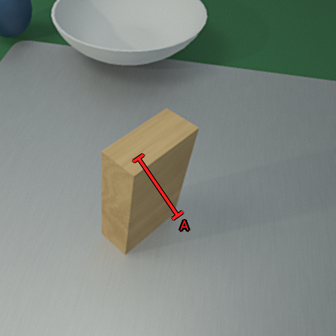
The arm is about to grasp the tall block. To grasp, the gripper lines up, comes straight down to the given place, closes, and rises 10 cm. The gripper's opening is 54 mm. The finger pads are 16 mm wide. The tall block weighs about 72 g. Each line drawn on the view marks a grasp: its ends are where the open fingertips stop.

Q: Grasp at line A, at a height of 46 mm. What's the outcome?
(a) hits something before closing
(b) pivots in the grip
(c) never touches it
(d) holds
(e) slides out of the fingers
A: d
